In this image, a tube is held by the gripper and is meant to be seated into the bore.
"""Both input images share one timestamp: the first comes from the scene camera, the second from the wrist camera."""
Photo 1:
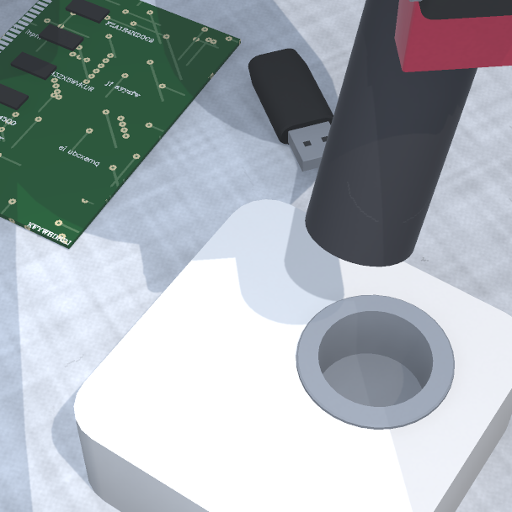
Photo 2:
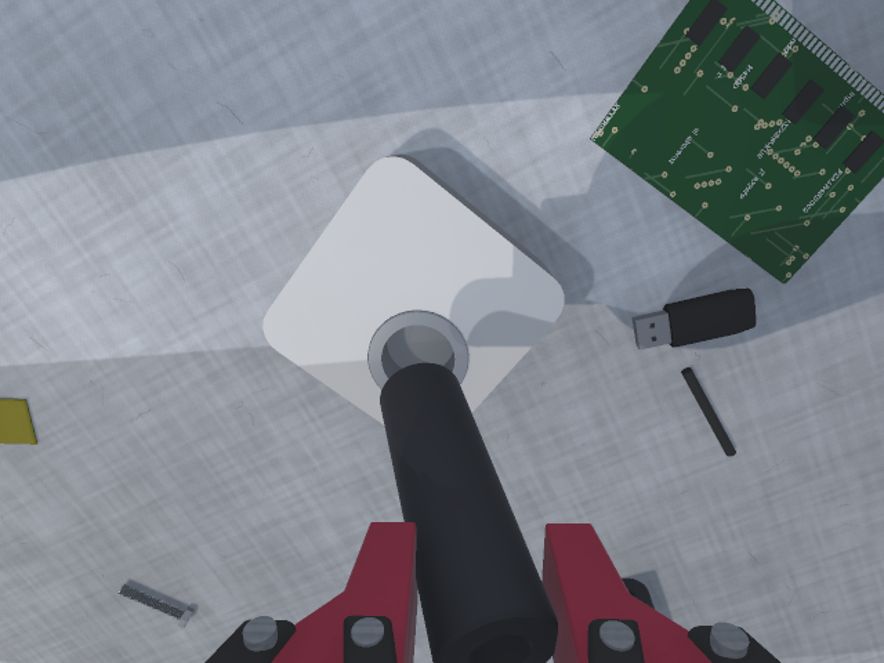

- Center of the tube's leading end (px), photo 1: [360, 230]
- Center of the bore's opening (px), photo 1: [375, 357]
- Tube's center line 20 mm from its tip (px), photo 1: [387, 145]
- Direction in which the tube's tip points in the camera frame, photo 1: [-0.19, 0.78, 0.60]
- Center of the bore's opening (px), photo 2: [418, 359]
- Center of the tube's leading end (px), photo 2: [420, 396]
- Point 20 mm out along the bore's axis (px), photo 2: [414, 384]
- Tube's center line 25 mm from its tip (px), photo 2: [440, 463]
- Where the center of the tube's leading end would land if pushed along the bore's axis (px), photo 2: [426, 344]
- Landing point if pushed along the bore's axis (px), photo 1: [347, 348]
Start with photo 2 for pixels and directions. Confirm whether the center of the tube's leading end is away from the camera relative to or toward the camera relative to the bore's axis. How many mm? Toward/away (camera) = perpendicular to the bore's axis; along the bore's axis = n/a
6.1 mm toward
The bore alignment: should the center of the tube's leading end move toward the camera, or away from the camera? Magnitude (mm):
6.1 mm away
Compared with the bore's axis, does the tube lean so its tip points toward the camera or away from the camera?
Toward
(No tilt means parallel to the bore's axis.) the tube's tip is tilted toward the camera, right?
yes
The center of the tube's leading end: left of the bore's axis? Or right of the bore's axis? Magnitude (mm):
2.2 mm right
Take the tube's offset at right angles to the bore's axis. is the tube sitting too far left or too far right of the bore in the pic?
too far right
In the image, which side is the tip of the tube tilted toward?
Left
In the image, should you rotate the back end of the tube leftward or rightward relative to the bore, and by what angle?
Leftward, 15°
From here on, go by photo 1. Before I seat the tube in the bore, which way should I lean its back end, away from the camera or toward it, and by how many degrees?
Toward the camera, by 16 degrees.
